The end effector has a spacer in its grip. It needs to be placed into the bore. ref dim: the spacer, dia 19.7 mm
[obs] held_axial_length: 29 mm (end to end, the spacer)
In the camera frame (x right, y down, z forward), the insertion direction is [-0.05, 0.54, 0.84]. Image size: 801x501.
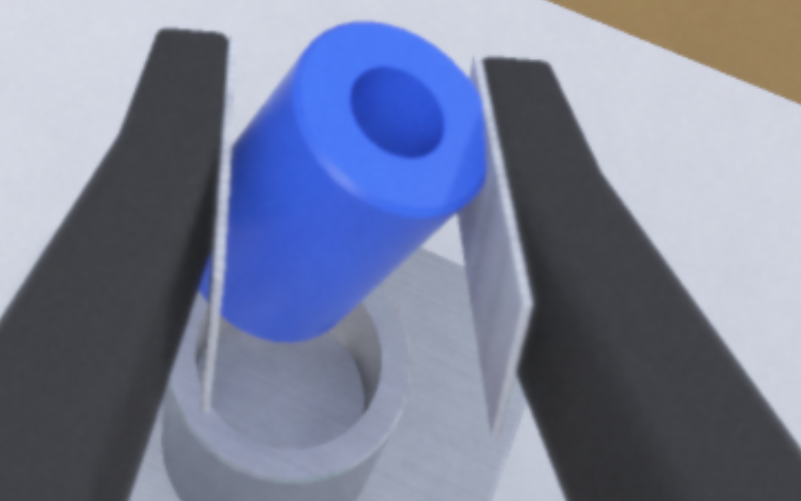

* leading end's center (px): [272, 250]
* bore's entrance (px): [288, 353]
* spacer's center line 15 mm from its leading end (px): [332, 184]
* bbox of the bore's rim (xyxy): [195, 264, 381, 449]
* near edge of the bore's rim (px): [268, 446]
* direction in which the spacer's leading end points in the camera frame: [-0.36, 0.57, 0.74]
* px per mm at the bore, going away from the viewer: 8.5
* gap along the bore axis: 22.8 mm
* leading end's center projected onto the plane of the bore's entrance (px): [258, 323]
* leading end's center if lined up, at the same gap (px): [307, 283]

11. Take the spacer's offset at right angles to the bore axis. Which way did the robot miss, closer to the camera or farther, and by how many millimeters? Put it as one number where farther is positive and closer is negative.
+2.5 mm

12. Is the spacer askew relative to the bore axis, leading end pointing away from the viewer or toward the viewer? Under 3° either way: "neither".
toward

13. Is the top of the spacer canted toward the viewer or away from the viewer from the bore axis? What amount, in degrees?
8.7° away

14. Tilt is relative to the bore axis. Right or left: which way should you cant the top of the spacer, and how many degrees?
Left, 16.7 degrees

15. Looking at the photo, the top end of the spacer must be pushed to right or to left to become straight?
left
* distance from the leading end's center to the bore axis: 4.9 mm
